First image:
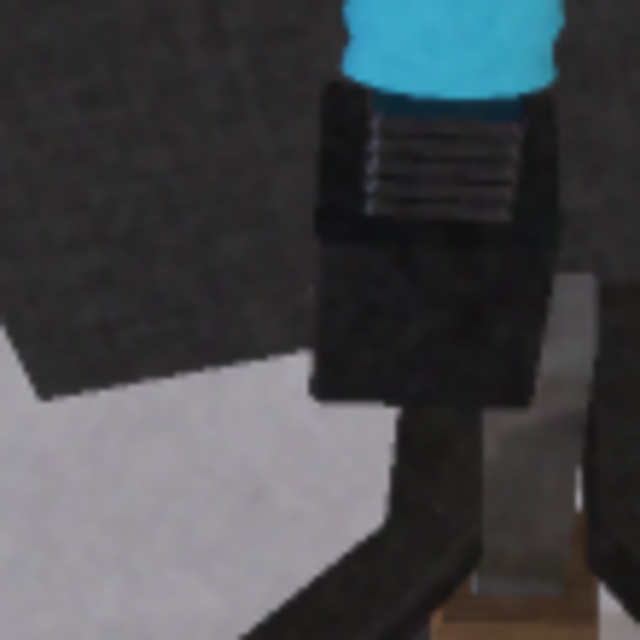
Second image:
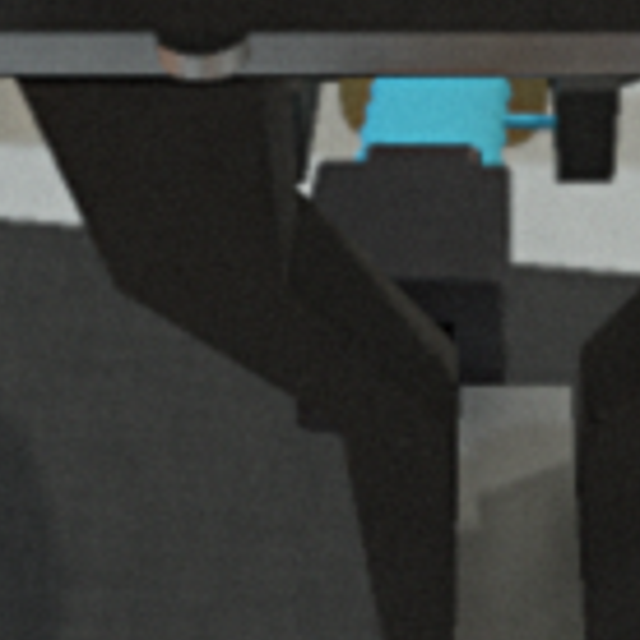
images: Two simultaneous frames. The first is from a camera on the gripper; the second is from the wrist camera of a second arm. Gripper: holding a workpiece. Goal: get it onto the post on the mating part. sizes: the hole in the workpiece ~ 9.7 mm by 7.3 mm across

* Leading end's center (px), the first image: (422, 329)
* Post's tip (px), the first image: (541, 304)
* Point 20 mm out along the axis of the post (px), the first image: (555, 155)
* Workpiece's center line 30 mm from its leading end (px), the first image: (446, 86)
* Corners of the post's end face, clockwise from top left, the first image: (487, 271), (594, 273), (597, 338), (488, 336)
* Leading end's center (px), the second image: (395, 360)
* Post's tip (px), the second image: (514, 419)
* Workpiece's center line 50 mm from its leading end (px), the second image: (438, 108)
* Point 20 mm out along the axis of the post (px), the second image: (512, 297)
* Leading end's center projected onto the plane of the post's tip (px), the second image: (394, 376)
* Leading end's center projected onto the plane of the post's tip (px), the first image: (421, 345)

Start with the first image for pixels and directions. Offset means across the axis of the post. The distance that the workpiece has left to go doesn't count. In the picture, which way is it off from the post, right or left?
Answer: left

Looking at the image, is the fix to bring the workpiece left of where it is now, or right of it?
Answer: The fix is to bring it right.

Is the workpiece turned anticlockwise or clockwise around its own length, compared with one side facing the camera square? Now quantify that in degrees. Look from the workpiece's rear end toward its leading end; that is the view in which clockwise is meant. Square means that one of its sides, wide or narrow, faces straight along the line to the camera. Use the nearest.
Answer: Anticlockwise, 4.1°

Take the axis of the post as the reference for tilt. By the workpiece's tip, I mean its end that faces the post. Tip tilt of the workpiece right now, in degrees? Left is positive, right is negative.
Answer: +2.7°

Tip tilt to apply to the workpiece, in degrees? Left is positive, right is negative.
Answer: -2.7°

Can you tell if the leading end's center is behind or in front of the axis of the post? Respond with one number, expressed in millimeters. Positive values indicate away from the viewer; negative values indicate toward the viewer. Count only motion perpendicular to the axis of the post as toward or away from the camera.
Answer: -4.7

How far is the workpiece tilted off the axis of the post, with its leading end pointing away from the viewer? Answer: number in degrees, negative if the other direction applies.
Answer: -1.1

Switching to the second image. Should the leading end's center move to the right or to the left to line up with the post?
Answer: Right

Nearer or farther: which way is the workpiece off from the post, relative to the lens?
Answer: Nearer
